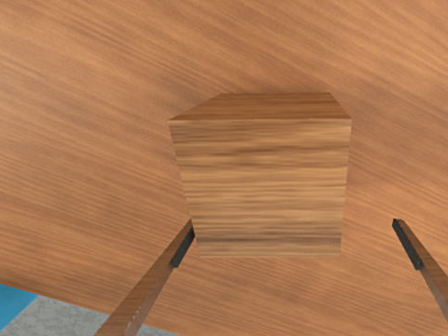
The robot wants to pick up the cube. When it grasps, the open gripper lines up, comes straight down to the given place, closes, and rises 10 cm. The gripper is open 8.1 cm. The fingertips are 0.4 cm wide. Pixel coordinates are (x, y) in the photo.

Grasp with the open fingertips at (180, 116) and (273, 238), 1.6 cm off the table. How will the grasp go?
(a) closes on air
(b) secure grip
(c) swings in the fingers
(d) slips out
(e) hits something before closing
d
